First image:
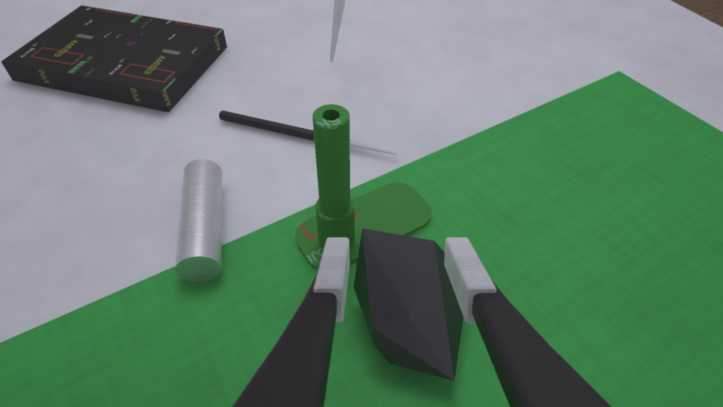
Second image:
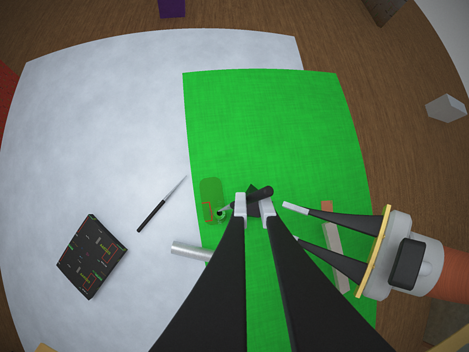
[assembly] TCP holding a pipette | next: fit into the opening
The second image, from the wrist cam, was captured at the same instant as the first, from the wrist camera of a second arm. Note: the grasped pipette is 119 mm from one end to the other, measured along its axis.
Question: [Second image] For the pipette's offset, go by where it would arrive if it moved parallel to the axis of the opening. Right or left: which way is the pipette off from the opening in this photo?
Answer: It's off to the left.

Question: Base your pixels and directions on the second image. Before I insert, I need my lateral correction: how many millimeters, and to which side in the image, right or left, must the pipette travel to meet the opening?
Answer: 2.9 mm, right

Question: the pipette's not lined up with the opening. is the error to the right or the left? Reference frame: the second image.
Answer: to the left

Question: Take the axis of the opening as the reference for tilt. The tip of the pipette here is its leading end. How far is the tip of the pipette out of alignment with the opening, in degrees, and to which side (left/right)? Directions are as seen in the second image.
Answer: 10 degrees, left

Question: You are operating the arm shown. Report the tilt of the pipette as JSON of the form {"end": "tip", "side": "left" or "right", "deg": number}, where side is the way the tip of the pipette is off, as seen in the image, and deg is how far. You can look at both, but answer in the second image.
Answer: {"end": "tip", "side": "left", "deg": 10}

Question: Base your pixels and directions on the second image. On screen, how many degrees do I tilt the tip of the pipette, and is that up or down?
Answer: 5°, up

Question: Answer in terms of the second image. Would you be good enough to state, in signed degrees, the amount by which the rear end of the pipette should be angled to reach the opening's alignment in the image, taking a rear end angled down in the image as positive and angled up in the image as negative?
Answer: +5°

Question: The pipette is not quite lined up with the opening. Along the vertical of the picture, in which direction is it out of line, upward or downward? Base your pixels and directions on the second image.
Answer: Upward
